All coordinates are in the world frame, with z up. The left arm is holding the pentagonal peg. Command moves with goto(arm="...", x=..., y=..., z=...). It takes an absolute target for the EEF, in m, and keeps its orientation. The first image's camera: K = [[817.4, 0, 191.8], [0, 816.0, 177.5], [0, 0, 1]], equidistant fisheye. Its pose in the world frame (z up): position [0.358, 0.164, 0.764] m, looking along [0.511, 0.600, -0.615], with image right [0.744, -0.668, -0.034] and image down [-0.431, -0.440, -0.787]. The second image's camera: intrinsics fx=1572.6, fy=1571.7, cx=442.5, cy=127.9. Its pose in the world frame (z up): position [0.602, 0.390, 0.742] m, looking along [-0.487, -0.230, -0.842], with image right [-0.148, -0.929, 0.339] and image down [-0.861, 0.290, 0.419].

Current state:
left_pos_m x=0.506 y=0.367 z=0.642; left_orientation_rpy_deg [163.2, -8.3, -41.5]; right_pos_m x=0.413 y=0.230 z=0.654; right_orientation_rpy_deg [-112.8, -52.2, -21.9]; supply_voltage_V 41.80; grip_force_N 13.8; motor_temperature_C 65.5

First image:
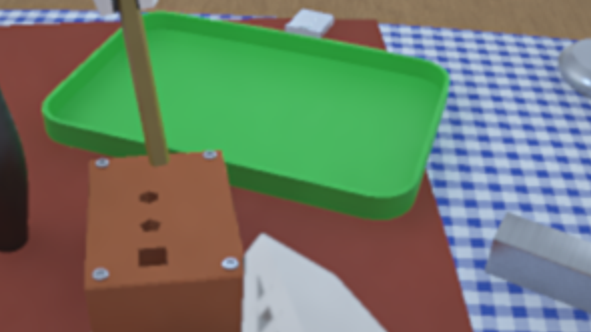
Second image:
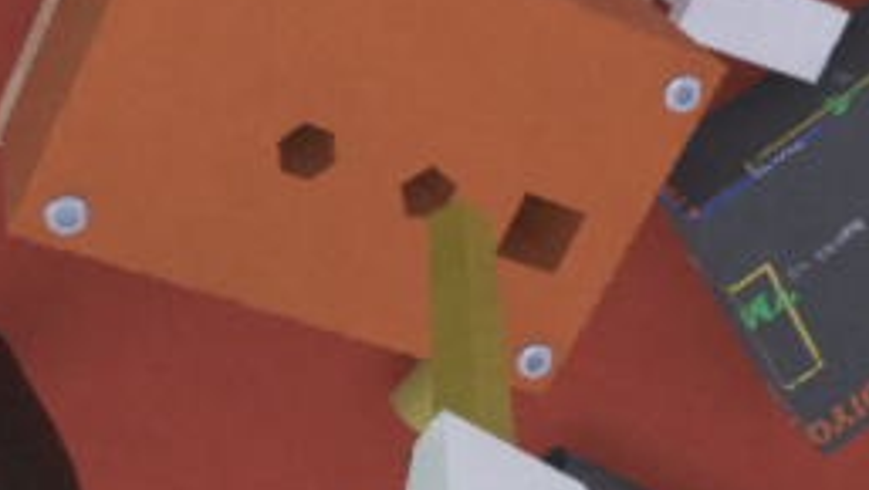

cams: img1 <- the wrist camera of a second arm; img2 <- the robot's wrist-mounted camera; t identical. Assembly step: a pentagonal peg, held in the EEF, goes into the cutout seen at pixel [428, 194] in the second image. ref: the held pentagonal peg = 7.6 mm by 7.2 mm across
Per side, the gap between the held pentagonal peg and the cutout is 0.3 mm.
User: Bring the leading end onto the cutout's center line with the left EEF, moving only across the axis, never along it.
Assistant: goto(arm="left", x=0.498, y=0.366, z=0.642)

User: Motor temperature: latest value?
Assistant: 65.5 C

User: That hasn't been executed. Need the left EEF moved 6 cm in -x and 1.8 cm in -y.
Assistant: goto(arm="left", x=0.446, y=0.349, z=0.642)
